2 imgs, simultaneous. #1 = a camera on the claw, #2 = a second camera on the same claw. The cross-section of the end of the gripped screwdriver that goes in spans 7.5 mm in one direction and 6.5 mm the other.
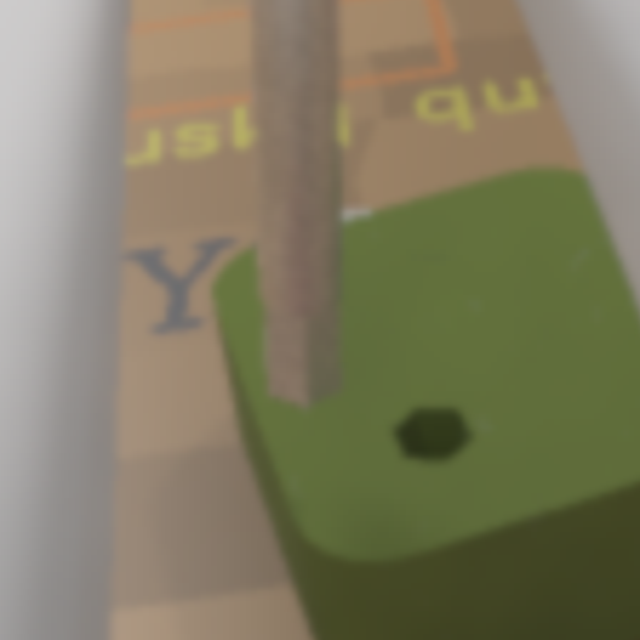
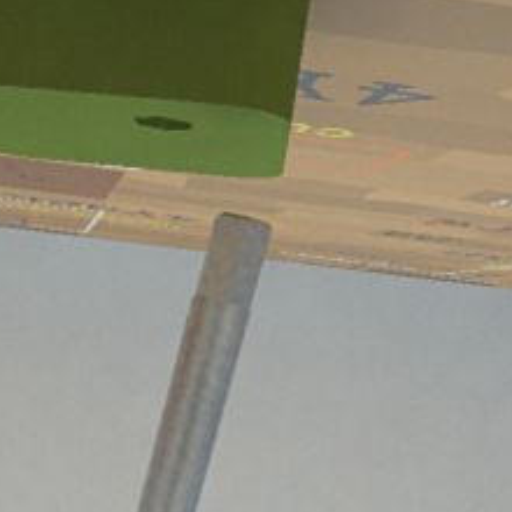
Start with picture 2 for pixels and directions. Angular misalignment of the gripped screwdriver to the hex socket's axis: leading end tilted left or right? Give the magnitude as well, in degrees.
Right, 7°

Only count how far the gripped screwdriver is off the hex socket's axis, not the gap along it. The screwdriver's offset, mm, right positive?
11 mm

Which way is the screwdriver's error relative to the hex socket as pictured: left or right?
Right

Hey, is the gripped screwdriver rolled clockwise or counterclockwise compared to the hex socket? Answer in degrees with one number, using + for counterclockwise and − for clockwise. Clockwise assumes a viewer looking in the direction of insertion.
-11
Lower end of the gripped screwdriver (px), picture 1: (304, 383)
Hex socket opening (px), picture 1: (432, 433)
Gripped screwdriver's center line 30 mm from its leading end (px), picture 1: (296, 92)
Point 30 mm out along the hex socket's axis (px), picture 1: (391, 163)
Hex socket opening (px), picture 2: (163, 123)
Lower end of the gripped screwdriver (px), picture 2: (244, 218)
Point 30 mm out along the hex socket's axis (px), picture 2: (133, 379)
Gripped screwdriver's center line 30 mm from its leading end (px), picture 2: (180, 459)
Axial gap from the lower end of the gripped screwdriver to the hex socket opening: 10 mm
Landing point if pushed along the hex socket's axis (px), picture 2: (256, 132)
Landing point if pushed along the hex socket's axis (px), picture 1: (319, 466)
